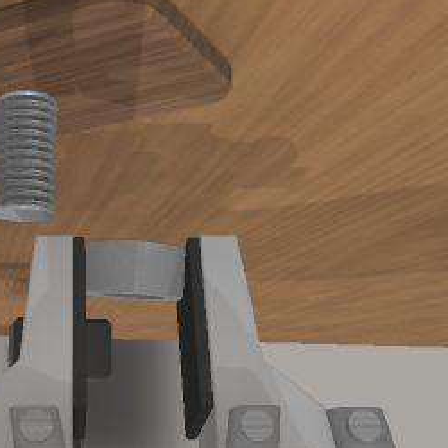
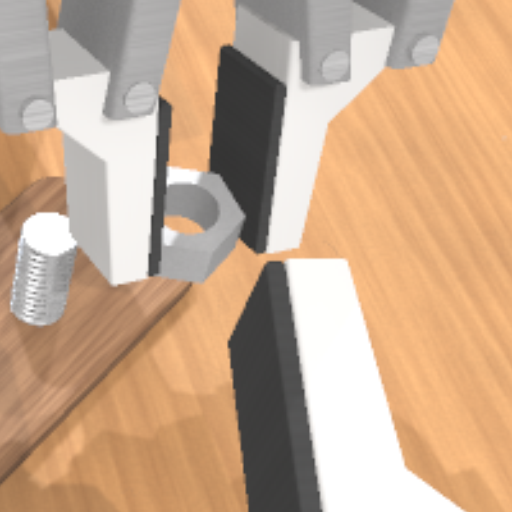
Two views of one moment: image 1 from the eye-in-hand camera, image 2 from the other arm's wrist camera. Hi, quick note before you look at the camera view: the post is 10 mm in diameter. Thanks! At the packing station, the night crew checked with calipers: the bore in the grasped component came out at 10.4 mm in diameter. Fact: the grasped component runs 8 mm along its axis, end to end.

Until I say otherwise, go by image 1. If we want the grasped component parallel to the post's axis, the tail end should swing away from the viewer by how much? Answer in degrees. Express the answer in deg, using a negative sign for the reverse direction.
-3.7

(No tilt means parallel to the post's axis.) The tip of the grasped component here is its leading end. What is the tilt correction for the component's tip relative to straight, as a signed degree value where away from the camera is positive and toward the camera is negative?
+3.7°

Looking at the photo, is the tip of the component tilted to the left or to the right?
To the right.

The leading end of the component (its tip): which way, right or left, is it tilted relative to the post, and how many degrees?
Right, 3.2°

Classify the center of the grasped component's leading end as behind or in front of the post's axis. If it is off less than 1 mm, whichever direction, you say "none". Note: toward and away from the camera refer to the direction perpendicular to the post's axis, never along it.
behind
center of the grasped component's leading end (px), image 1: [135, 246]
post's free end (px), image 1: [24, 215]
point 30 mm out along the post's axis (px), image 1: [18, 410]
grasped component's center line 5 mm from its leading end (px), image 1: [133, 275]
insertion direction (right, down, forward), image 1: [0.01, -0.99, 0.17]
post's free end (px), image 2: [50, 232]
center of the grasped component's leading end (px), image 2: [177, 241]
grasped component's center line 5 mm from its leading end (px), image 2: [182, 221]
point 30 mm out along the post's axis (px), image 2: [75, 94]
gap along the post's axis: 2.7 mm
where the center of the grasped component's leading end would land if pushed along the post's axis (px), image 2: [173, 252]
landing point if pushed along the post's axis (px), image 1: [135, 230]
